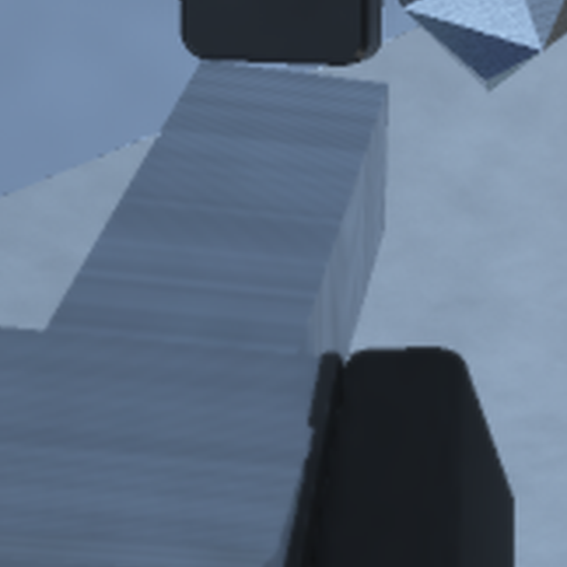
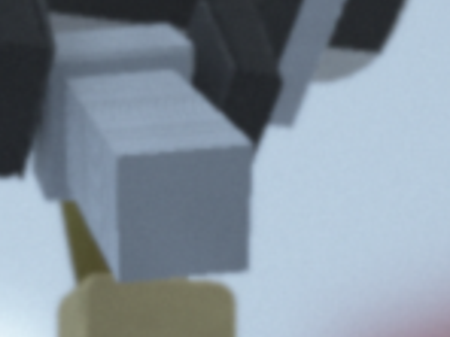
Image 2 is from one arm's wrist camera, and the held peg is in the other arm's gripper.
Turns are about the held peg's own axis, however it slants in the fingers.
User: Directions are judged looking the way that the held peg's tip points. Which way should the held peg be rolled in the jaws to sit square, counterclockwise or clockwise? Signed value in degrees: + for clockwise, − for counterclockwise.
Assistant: -11.9
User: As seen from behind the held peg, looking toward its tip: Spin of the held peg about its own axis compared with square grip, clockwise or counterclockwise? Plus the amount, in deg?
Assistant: Clockwise, 11.9°
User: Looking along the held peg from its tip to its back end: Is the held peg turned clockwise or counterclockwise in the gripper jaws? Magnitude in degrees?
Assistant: Counterclockwise, 11.9°
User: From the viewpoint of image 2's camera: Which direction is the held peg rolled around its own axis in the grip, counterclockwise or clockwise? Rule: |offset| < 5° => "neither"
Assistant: Counterclockwise
